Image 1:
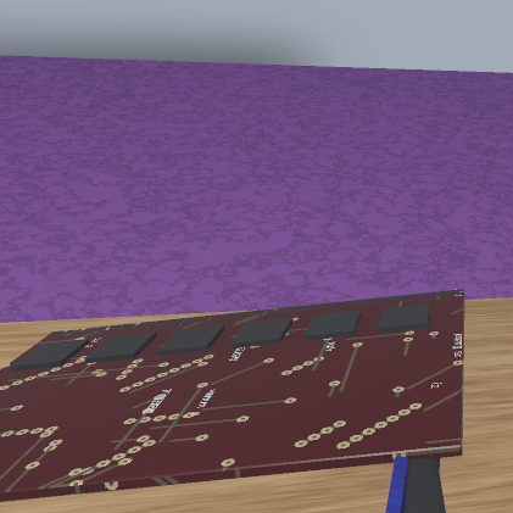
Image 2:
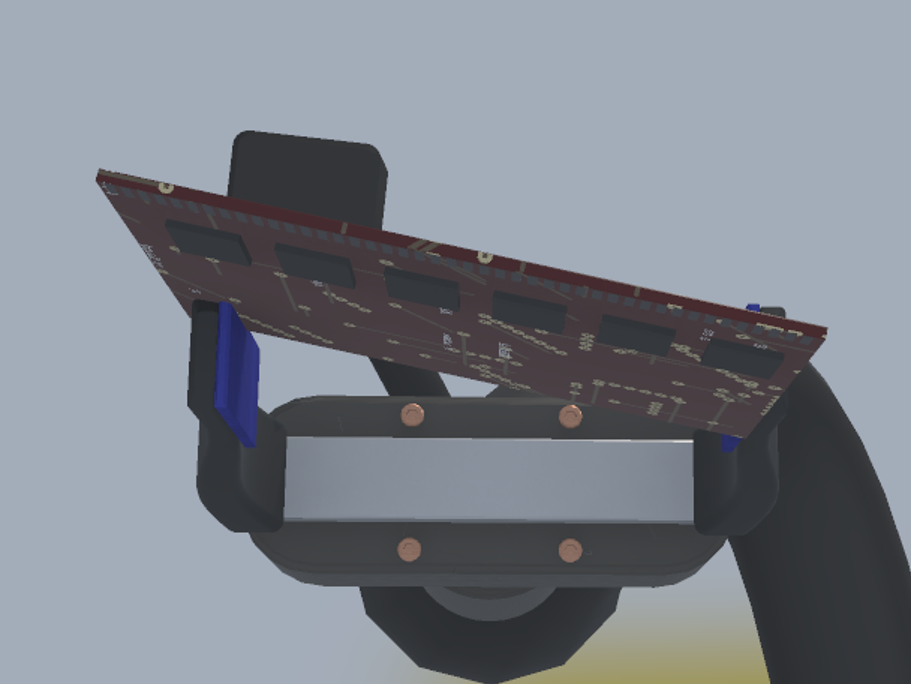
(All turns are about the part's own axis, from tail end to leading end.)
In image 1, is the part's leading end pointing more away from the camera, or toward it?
Away
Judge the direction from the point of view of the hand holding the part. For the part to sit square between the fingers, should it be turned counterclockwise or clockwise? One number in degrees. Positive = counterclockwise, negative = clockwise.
-12
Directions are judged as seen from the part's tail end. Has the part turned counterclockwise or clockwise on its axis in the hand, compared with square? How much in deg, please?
Counterclockwise, 12 degrees
